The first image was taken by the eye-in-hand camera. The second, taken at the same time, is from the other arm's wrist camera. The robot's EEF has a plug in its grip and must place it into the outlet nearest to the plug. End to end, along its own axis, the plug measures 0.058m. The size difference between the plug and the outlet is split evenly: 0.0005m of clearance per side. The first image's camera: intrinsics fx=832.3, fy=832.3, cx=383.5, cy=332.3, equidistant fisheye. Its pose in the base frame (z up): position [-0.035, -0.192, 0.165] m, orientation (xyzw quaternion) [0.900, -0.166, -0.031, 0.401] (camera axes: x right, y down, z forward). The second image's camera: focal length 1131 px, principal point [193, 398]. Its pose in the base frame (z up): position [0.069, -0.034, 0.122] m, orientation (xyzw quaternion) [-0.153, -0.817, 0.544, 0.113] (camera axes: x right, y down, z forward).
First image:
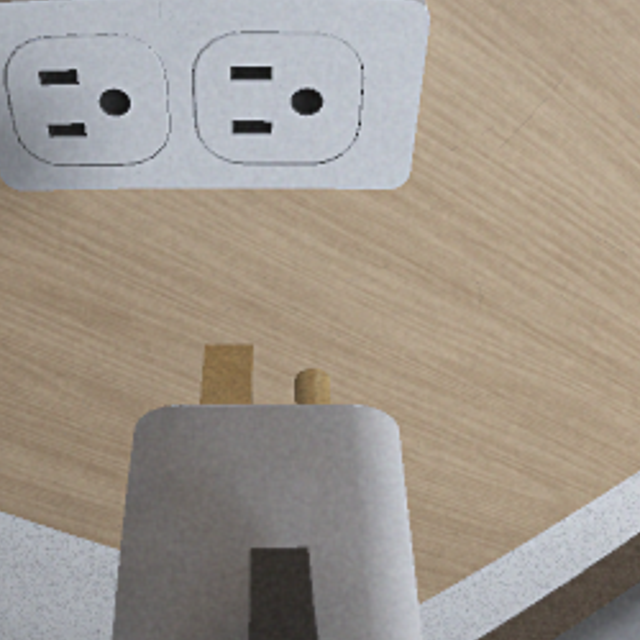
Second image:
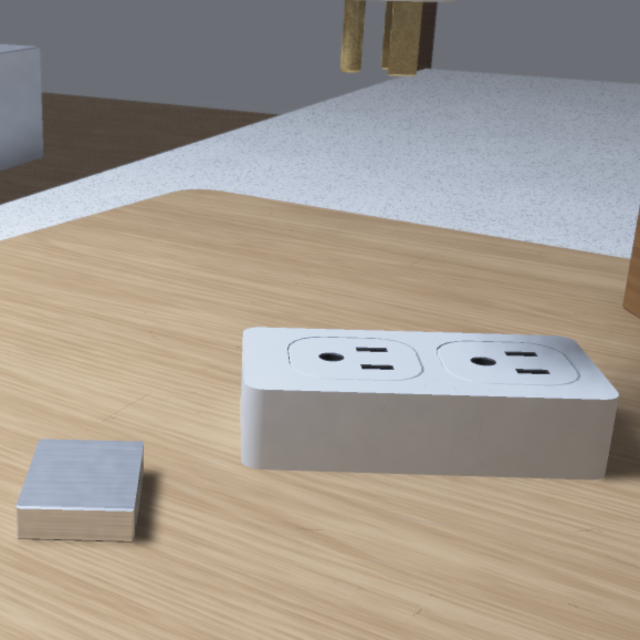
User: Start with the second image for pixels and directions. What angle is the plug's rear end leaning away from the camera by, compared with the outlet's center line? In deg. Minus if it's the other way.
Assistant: 0

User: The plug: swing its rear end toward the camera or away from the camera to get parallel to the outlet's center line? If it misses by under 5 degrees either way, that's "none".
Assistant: none

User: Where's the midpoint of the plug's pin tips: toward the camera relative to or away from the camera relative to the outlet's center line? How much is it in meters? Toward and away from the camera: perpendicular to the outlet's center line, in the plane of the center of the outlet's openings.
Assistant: 0.0003 m away

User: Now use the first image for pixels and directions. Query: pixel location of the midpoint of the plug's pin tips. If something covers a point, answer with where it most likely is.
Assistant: [269, 377]

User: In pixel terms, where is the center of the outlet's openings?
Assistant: [277, 101]

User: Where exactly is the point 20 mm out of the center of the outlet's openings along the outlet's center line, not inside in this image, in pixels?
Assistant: [274, 158]

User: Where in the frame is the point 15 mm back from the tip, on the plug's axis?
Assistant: [268, 468]

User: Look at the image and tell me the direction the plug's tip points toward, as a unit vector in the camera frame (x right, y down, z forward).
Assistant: [-0.08, -0.73, 0.68]

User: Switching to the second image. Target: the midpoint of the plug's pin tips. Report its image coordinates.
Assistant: [375, 71]

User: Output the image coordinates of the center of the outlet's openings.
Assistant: [354, 357]

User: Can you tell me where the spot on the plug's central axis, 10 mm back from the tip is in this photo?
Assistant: [379, 26]

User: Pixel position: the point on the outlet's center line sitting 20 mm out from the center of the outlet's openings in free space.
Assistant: [360, 282]

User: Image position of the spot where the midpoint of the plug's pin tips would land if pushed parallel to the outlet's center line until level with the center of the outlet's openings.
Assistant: [353, 357]

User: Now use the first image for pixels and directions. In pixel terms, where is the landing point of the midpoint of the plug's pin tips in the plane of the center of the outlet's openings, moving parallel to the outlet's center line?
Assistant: [277, 102]
